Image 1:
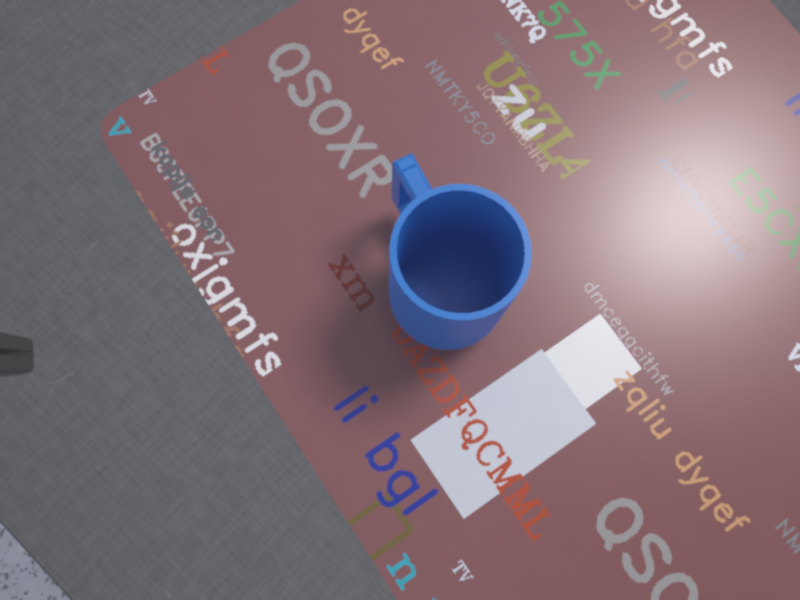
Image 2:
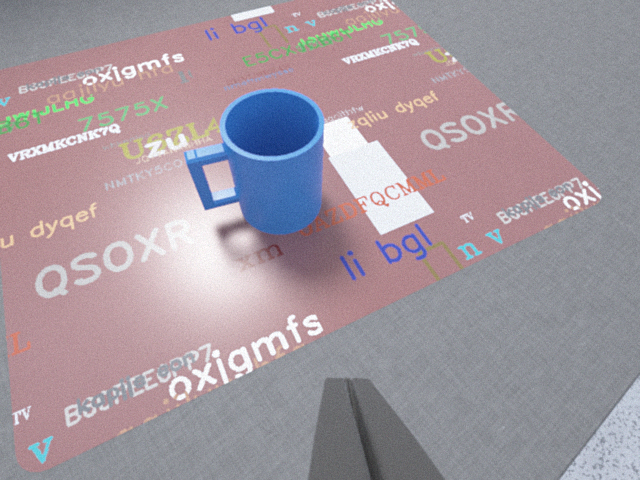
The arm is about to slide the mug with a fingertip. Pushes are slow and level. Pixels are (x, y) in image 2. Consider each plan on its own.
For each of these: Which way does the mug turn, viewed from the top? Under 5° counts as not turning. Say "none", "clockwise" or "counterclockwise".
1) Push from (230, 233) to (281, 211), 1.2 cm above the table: counterclockwise
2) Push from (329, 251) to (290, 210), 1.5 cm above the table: none
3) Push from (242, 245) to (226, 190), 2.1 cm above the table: clockwise
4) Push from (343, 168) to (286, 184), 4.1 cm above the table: clockwise
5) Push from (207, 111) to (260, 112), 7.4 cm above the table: clockwise
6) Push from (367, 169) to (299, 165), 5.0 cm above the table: none
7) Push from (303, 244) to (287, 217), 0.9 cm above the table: none
